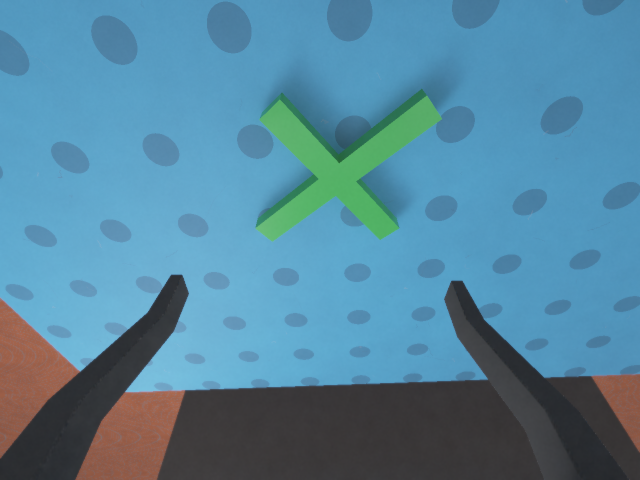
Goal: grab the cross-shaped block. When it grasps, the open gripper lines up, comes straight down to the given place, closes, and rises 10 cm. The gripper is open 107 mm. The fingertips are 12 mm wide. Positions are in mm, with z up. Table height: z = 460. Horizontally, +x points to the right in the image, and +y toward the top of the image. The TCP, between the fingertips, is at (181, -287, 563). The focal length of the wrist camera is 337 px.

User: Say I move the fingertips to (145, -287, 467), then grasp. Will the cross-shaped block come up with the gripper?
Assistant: No
